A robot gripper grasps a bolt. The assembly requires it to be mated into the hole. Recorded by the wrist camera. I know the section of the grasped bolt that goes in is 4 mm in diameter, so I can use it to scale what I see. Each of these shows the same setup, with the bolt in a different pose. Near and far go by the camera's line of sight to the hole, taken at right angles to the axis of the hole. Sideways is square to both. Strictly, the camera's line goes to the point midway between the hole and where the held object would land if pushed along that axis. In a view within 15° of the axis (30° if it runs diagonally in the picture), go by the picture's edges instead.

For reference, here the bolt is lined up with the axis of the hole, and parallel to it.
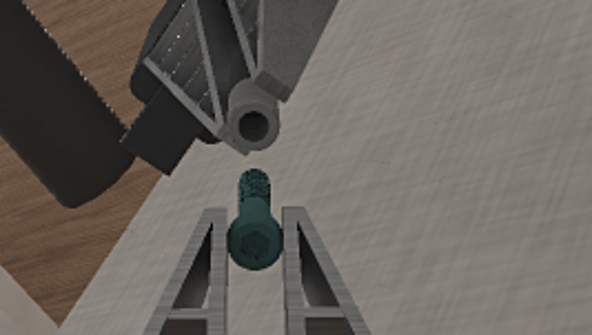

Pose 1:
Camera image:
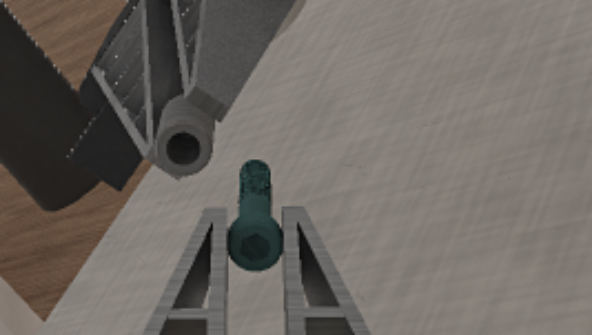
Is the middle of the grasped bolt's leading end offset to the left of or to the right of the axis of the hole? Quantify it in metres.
0.0096 m right
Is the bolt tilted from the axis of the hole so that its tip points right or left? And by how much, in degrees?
0°
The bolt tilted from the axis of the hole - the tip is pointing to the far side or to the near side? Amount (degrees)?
4° to the near side
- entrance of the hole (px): (183, 149)
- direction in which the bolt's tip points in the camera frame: [0.02, -0.27, 0.96]

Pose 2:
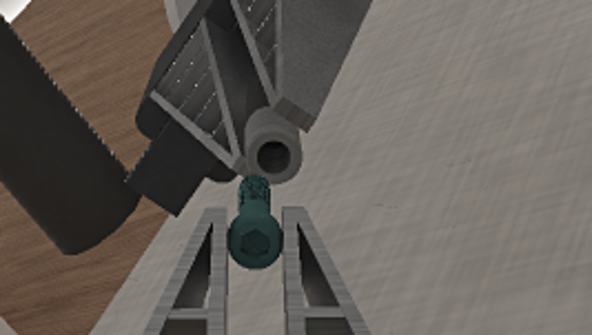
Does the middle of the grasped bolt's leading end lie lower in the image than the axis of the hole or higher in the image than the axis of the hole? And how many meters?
0.0013 m lower
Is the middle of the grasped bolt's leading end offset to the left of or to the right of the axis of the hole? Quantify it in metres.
0.0027 m left
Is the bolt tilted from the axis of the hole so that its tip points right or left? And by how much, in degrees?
0°
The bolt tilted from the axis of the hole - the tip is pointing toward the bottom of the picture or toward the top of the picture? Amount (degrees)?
0°
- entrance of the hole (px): (273, 157)
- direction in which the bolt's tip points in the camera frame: [0.01, -0.17, 0.99]

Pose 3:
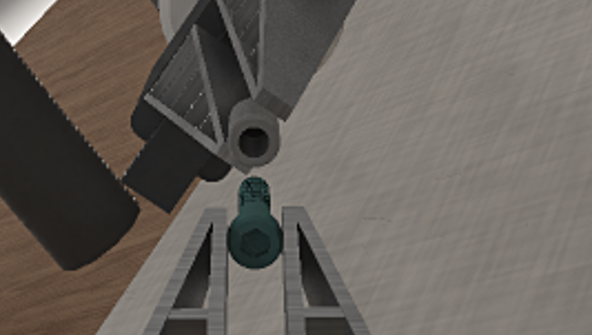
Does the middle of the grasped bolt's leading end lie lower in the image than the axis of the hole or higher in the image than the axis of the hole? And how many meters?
0.0001 m lower
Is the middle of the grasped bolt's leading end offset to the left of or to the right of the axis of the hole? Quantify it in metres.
0.0000 m
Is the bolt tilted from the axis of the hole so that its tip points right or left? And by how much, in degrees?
0°
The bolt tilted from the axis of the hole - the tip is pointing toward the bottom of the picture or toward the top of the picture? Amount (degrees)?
0°
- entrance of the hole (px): (254, 142)
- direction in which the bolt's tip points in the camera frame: [0.01, -0.15, 0.99]

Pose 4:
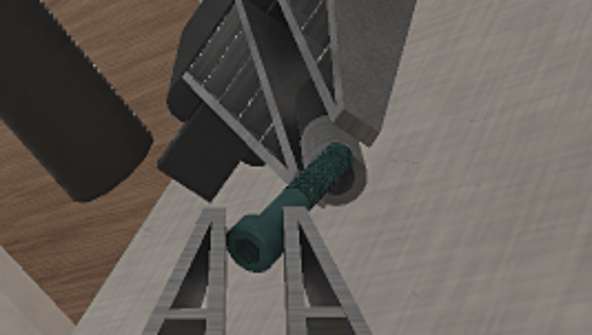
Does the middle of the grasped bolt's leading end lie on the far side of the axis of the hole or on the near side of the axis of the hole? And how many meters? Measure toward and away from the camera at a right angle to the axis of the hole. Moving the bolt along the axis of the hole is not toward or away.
0.0031 m to the near side
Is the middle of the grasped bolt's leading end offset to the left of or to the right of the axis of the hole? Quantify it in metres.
0.0011 m right
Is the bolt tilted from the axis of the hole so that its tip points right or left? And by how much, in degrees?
33° right
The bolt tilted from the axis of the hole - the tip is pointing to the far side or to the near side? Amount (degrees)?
8° to the near side
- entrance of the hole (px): (336, 177)
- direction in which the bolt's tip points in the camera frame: [0.52, -0.41, 0.75]

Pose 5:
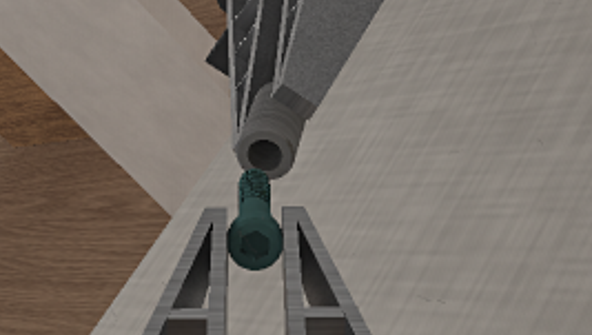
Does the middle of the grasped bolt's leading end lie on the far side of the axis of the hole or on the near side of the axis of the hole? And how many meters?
0.0010 m to the far side
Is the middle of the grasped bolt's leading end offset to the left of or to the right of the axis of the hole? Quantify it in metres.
0.0002 m left
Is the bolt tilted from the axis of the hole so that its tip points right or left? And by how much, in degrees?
6° left
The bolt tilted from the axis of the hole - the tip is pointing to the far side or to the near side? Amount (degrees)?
14° to the far side
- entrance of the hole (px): (264, 155)
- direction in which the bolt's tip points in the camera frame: [0.01, -0.20, 0.98]

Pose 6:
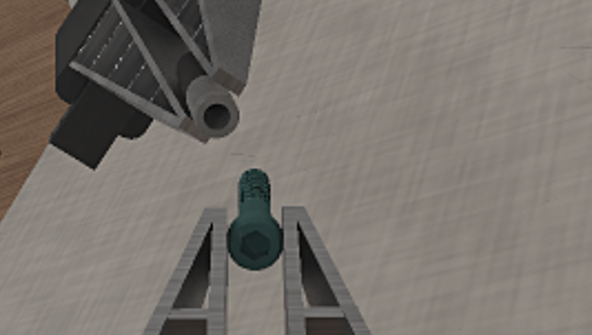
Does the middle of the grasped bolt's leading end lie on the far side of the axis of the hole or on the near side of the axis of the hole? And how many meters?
0.0065 m to the near side
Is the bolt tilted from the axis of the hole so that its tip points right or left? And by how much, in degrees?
7° right
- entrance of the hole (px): (216, 116)
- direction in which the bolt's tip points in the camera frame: [0.01, -0.20, 0.98]

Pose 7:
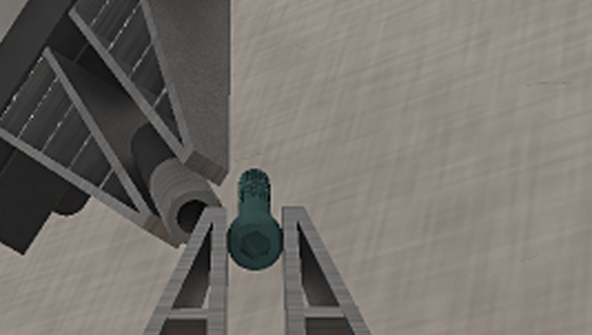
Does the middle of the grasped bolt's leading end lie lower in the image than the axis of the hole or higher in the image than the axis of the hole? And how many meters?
0.0054 m higher
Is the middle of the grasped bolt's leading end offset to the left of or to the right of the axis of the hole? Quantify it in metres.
0.0071 m right
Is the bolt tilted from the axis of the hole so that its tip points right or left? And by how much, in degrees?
12° right
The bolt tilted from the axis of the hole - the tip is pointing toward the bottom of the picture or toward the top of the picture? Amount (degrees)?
1° up
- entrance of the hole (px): (194, 217)
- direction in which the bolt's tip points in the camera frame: [0.01, -0.20, 0.98]
